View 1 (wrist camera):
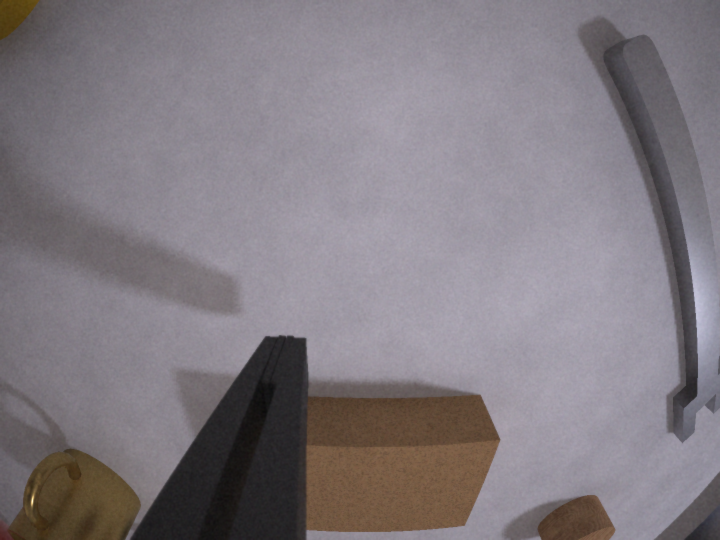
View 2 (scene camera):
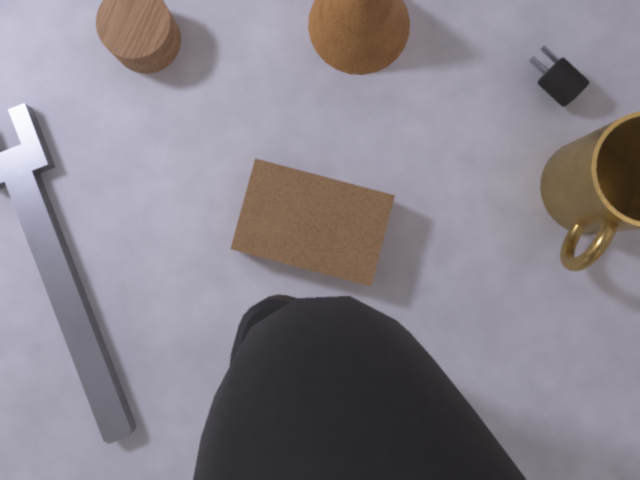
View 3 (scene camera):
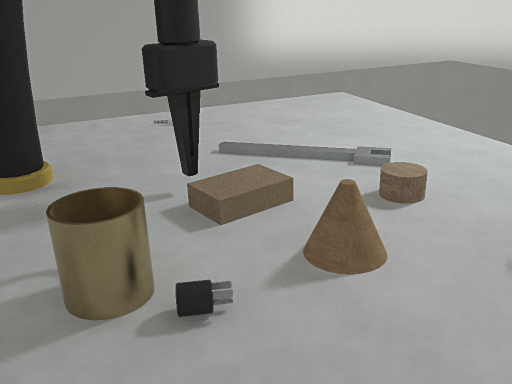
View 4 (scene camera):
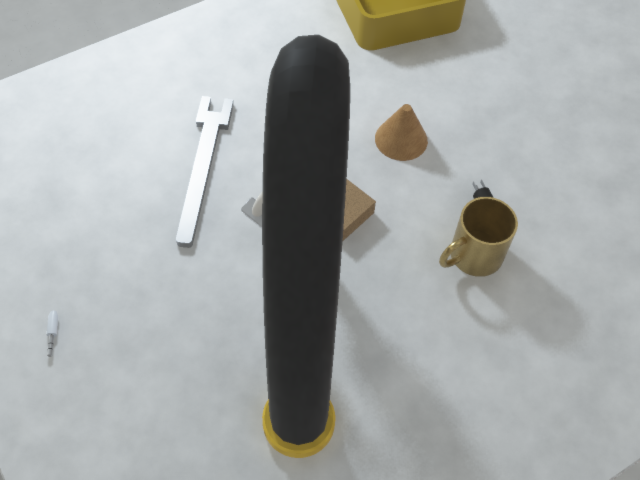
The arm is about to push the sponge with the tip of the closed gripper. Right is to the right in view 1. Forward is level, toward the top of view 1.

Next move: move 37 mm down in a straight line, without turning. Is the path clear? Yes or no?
No
